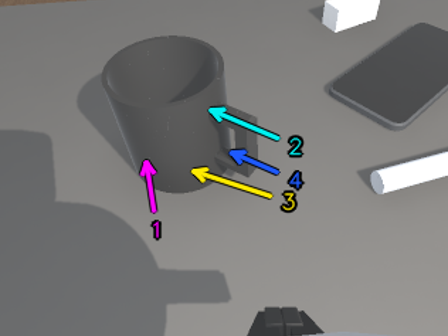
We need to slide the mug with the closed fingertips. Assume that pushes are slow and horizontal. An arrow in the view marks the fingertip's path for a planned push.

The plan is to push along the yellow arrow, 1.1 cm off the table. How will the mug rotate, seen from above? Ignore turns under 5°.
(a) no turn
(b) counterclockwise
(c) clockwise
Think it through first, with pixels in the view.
The push goes from (270, 196) to (194, 171).
In the view, it goes mostly left.
The center of mass is at (182, 126). Projected to the push's height, it's at (187, 148).
The push's line passes below the center of mass.
Pushing left, below the center of mass, turns it clockwise.
Answer: c
